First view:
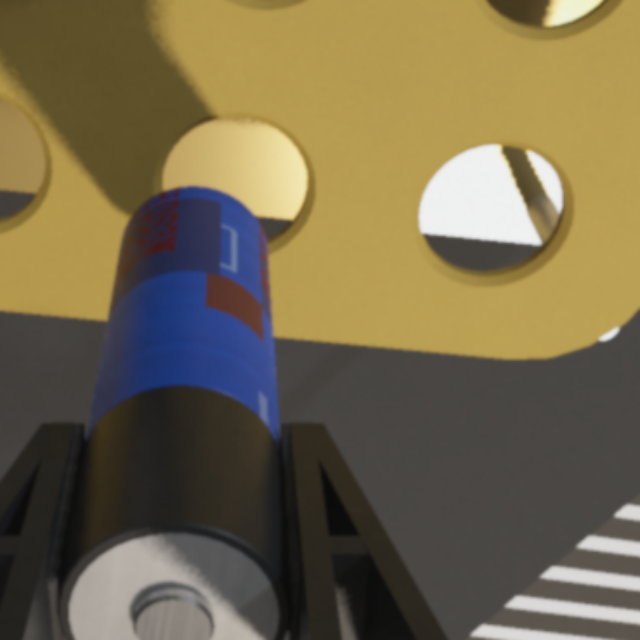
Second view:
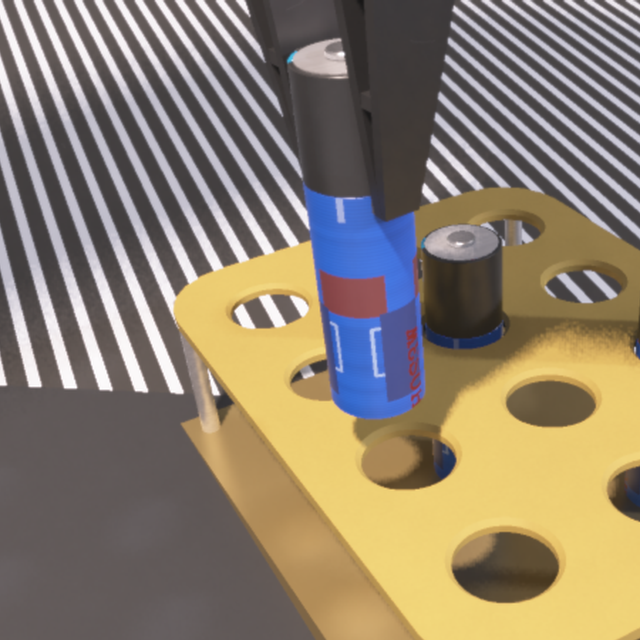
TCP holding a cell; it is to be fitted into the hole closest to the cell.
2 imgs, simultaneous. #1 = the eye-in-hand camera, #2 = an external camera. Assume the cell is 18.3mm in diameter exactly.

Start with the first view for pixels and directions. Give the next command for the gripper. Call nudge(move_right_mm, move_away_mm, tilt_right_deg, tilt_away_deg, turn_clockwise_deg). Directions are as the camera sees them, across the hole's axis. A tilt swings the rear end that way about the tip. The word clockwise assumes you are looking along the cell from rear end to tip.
nudge(5.0, -2.6, 0, 0, 0)
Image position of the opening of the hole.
[234, 189]
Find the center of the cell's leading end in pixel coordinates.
[194, 252]
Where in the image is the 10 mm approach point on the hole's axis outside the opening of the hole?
[235, 221]
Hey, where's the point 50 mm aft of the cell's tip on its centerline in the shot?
[180, 500]
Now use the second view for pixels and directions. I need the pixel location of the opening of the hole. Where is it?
[408, 454]
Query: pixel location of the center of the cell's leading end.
[378, 391]
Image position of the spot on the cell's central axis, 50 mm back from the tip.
[354, 146]
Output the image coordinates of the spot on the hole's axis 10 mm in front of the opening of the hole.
[405, 415]
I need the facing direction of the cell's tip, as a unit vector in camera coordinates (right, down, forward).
[0.05, 0.78, 0.62]
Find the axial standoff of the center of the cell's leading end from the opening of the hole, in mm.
14 mm
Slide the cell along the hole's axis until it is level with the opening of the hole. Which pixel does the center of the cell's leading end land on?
[384, 447]
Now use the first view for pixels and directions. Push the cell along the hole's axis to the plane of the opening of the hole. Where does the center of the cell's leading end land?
[196, 206]
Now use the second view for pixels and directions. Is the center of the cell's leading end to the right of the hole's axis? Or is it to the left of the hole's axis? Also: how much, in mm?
Left, 5 mm
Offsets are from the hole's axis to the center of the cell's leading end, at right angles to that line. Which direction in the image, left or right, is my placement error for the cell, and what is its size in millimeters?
Left, 5 mm
